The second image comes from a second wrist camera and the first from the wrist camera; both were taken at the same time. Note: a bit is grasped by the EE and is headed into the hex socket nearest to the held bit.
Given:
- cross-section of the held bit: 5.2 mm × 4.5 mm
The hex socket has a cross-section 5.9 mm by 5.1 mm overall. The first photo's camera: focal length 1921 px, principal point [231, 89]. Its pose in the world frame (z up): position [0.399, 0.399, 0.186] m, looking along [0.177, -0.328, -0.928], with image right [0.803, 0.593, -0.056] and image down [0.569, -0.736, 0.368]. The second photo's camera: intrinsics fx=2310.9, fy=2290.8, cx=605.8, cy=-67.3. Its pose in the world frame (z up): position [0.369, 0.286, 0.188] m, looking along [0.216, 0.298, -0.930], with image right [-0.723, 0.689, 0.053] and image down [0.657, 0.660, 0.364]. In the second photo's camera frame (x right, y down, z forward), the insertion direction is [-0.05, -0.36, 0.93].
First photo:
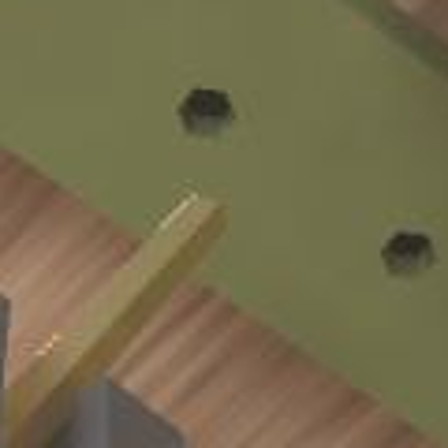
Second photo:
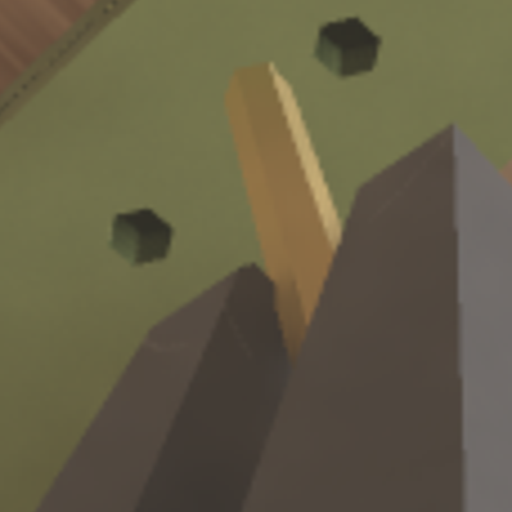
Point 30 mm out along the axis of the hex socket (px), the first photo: [182, 250]
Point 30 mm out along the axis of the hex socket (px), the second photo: [325, 220]
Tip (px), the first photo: [202, 219]
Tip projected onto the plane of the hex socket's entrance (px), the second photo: [267, 39]
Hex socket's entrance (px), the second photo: [347, 47]
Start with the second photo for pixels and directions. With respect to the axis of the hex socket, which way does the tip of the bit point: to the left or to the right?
Left
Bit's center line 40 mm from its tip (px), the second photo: [309, 264]
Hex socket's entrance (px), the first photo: [207, 113]
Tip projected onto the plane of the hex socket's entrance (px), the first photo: [209, 175]
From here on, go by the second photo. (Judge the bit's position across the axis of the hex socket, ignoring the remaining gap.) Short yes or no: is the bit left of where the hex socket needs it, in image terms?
Yes
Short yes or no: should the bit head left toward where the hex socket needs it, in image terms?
No
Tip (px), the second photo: [256, 91]
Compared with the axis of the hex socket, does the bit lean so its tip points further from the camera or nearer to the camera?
Further
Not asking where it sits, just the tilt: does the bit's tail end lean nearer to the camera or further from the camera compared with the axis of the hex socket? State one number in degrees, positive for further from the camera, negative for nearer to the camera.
-11
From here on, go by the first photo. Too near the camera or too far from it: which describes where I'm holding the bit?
Too far from it.
